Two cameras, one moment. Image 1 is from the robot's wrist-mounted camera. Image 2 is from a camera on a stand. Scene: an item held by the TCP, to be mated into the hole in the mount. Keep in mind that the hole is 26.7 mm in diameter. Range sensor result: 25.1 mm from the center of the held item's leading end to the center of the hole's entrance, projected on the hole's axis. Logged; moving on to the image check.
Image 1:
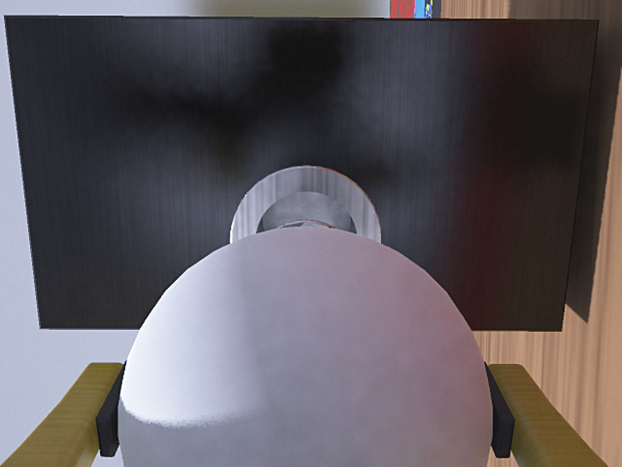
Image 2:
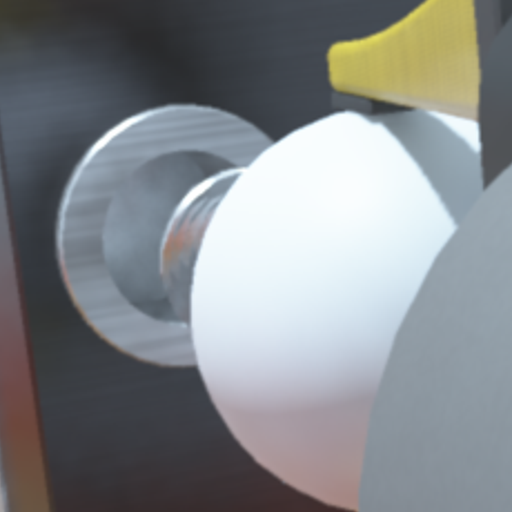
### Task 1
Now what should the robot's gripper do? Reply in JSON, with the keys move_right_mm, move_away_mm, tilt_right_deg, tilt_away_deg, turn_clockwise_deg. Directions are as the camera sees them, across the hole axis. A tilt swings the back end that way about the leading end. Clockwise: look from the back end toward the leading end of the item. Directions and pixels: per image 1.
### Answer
{"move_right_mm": 0.0, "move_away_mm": -0.1, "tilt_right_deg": 0, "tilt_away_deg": 0, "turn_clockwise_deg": 0}
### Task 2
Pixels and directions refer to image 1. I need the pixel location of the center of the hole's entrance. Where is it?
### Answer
(306, 241)
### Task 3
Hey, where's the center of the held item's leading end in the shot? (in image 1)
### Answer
(306, 273)
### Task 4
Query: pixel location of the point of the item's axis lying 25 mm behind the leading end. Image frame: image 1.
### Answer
(306, 317)
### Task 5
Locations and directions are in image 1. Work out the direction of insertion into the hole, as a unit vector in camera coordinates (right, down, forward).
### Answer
[-0.01, -0.26, 0.97]
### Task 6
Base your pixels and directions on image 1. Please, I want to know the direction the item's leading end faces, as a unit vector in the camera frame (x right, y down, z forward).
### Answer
[-0.01, -0.26, 0.96]
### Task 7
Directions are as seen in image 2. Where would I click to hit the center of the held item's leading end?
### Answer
(242, 257)
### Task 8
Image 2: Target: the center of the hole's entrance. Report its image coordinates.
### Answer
(188, 238)
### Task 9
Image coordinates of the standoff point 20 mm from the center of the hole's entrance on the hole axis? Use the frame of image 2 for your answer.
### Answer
(231, 253)
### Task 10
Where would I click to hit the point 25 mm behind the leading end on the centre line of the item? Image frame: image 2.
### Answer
(305, 279)
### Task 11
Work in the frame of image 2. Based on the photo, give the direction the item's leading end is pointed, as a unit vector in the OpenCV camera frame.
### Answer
[-0.43, -0.20, 0.88]
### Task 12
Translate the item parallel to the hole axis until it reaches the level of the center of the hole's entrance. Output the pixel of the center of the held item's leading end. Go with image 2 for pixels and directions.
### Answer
(188, 238)
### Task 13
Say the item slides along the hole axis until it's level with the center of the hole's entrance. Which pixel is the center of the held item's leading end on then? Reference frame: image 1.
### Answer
(306, 242)
